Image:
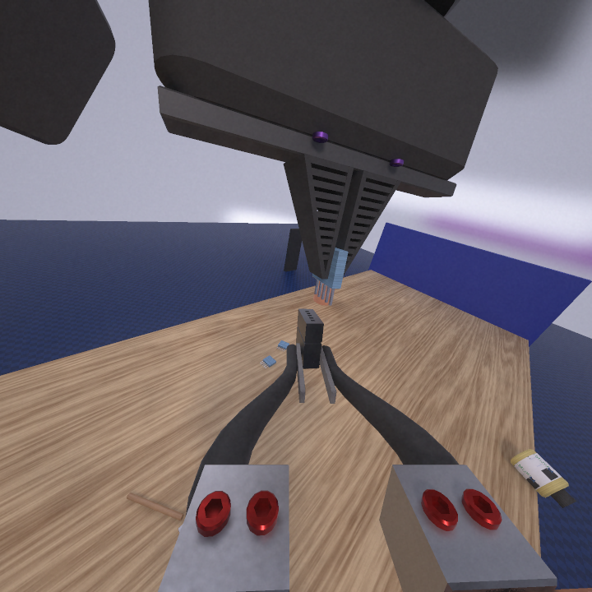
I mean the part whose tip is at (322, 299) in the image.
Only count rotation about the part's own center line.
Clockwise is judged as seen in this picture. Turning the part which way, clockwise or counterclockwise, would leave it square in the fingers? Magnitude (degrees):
0 degrees
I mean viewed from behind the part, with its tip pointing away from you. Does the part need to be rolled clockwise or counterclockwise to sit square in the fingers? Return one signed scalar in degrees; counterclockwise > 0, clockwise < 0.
0
